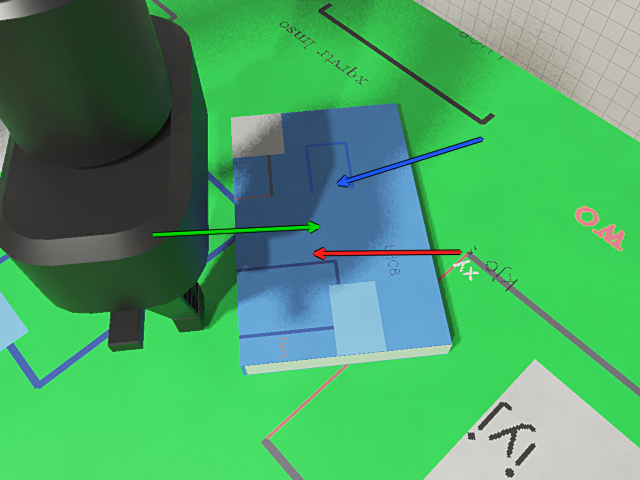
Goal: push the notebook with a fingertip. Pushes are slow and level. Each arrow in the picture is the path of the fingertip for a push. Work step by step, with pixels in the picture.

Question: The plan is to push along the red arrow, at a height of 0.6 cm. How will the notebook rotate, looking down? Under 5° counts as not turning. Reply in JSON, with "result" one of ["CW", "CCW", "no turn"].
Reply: Center of mass: [328, 223]
Path: [459, 252] to [315, 253]
Looking along the push, its line passes 1.8 cm left of the center of mass.
Pushing on the left turns it clockwise.
Answer: {"result": "CW"}
